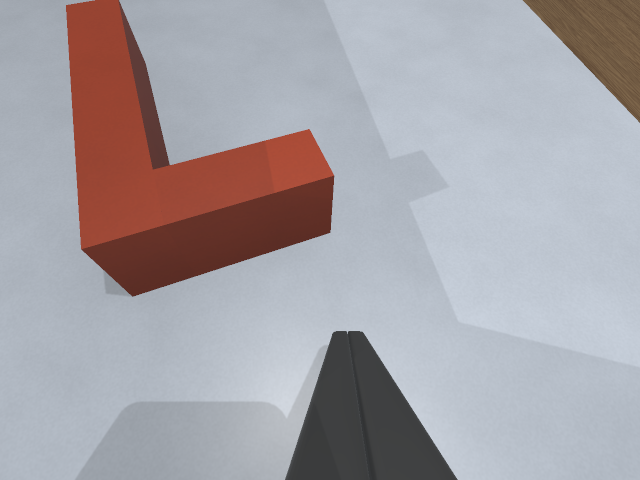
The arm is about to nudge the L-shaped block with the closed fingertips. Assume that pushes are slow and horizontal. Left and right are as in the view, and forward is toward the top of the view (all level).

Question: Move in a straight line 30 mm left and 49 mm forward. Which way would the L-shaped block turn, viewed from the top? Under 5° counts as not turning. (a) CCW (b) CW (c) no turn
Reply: a

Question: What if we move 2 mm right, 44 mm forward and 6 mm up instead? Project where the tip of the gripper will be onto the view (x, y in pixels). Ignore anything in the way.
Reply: [350, 187]

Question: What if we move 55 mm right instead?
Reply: [572, 343]

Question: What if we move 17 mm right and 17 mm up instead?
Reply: [437, 320]
